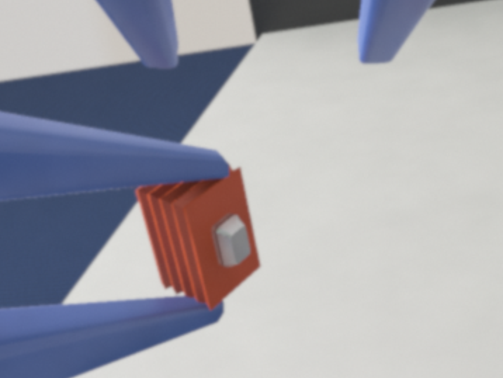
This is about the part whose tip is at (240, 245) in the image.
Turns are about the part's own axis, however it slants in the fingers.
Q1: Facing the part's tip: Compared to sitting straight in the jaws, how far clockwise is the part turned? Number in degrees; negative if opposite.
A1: -17.9
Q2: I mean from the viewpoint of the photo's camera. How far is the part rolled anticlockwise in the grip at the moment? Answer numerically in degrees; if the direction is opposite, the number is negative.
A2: 17.9
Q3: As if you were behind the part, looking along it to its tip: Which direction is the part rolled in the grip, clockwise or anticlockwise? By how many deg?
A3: 17.9 degrees clockwise
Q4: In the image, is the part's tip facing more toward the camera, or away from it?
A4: Toward
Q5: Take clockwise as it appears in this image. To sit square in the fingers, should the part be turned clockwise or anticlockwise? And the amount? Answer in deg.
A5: 17.9 degrees clockwise
